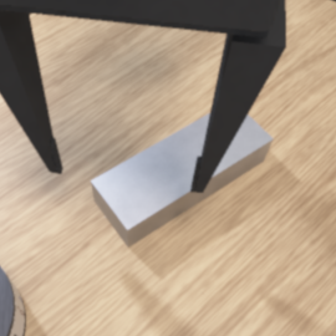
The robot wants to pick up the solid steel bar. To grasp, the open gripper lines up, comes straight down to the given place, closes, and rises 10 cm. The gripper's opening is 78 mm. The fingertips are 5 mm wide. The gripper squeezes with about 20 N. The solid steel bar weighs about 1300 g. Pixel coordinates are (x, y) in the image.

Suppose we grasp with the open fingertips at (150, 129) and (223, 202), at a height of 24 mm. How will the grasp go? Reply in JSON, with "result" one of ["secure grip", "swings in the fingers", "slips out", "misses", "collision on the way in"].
{"result": "secure grip"}
